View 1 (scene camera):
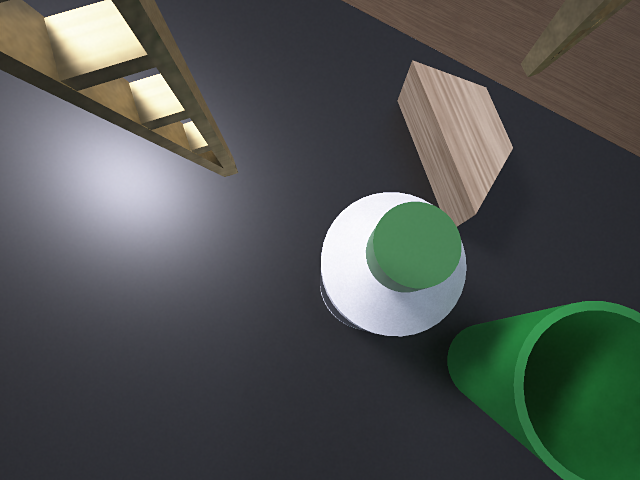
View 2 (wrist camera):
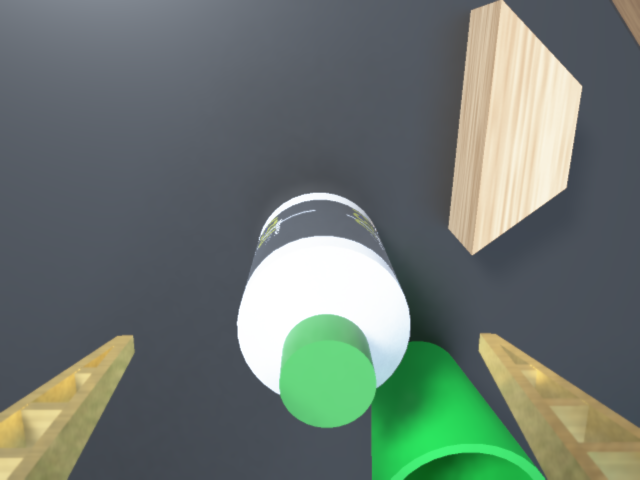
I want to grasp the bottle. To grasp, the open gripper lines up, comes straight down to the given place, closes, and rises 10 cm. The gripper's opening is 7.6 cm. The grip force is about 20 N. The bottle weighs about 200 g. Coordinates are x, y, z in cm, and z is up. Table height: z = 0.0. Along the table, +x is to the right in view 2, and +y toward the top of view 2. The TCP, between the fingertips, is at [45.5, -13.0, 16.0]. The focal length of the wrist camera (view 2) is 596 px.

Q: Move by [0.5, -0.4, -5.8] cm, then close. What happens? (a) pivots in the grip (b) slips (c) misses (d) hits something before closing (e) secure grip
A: c

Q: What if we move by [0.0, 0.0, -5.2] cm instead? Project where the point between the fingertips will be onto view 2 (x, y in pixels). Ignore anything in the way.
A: [307, 266]

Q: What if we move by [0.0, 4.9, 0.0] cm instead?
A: [306, 113]

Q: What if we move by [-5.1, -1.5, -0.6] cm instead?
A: [91, 391]

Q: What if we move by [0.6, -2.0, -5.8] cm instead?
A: [325, 319]

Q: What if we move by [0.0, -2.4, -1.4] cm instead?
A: [308, 404]

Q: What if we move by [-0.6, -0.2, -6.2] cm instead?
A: [288, 262]

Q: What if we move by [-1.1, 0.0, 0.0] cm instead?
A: [255, 343]

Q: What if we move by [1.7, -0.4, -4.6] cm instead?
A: [365, 286]
